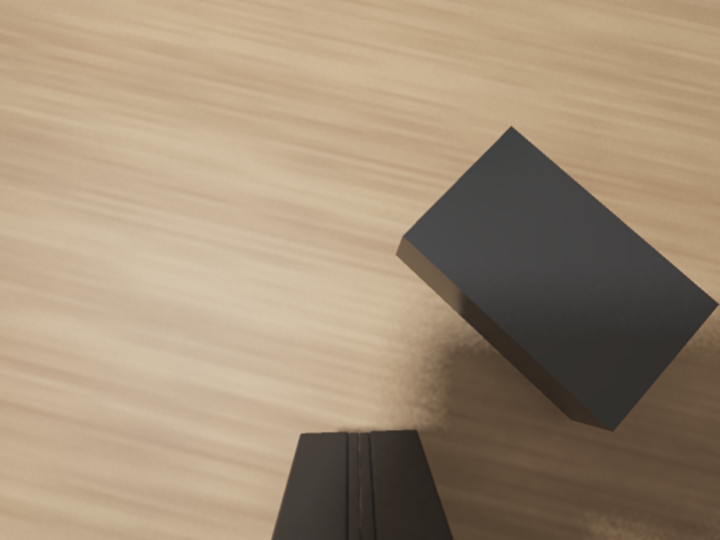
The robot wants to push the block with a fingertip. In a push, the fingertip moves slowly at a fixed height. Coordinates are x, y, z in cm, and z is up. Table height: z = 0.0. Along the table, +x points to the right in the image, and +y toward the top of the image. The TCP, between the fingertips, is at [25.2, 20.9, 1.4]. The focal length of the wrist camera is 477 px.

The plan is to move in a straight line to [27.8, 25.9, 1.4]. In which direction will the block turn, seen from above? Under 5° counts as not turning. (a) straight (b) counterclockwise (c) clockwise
c
